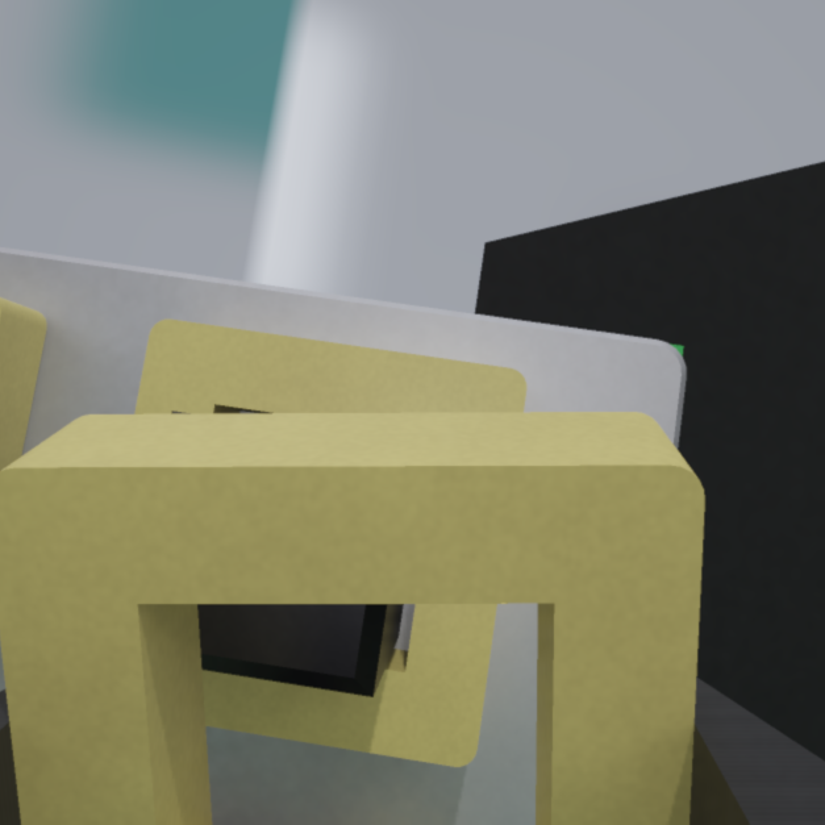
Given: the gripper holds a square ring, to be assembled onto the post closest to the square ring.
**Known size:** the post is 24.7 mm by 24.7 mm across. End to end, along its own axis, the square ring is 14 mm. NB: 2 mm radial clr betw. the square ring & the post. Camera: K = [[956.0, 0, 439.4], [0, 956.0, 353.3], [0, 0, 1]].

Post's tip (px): [266, 552]
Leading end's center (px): [369, 685]
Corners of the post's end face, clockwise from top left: [181, 431], [387, 462], [354, 678], [143, 644]
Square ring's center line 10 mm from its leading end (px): [356, 757]
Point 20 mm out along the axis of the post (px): [211, 575]
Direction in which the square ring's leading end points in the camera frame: [0.02, -0.20, 0.98]
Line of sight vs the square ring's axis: 31°
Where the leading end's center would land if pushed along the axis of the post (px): [380, 661]
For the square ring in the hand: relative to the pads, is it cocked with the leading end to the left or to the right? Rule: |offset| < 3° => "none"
none
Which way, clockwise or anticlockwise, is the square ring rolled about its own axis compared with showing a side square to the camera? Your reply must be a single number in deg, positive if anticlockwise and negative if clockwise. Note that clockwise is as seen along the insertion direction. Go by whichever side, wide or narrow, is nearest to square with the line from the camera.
10
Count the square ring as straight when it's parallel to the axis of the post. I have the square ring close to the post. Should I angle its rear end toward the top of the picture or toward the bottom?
Top
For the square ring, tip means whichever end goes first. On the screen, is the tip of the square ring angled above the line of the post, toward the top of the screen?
Yes
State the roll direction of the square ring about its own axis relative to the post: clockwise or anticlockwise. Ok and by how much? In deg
9° anticlockwise
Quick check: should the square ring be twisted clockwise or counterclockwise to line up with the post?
clockwise
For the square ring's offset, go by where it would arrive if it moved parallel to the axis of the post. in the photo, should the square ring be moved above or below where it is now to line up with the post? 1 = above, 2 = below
1
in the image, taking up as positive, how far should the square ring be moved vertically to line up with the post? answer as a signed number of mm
+10.2 mm
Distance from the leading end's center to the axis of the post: 15.2 mm
